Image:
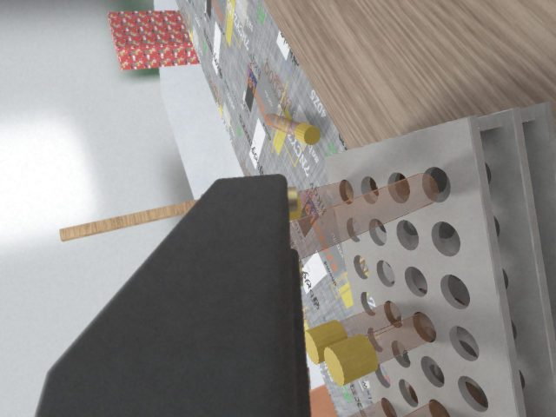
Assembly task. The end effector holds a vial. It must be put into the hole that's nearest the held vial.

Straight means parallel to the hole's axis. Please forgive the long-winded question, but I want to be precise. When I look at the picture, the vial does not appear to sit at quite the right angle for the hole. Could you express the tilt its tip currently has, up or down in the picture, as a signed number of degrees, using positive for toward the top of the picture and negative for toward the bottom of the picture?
+5.8°

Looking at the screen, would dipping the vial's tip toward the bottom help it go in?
Yes
